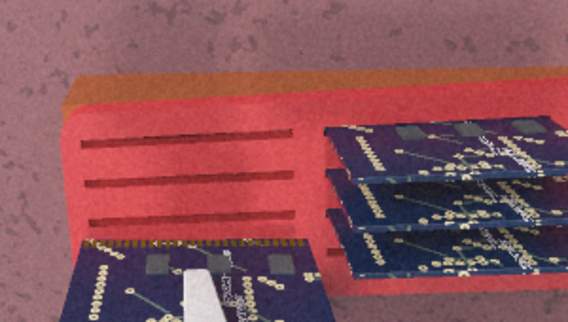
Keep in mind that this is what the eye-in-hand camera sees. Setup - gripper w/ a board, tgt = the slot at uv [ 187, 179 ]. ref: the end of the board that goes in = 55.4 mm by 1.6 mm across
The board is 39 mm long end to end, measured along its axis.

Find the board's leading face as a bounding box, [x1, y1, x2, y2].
[85, 238, 304, 245]
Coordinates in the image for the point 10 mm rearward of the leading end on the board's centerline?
[194, 261]
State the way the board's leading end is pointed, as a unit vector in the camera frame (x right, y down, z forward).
[0.08, -0.24, 0.97]
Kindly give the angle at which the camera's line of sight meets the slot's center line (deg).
22°
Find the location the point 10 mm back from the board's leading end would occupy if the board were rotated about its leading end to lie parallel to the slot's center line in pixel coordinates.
[194, 261]
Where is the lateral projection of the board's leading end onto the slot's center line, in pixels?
[188, 210]
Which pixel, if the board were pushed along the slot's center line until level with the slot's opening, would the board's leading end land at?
[192, 208]
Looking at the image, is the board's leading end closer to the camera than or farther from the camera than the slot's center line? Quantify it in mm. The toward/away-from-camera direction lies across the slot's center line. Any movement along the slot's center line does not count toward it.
farther, 8.4 mm
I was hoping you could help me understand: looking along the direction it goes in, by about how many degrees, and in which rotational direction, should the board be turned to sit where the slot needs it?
2° counterclockwise
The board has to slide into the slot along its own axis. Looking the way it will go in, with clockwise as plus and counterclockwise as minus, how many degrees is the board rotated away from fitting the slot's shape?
+2°
